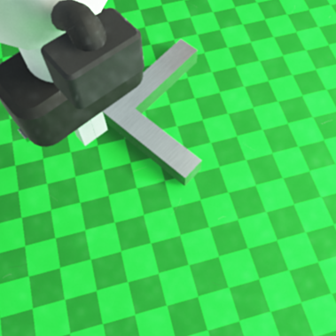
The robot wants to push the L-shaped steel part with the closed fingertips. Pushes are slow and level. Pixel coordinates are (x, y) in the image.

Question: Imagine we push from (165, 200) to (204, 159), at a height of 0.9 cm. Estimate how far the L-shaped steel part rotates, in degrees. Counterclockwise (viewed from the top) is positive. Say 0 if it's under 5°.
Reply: 23
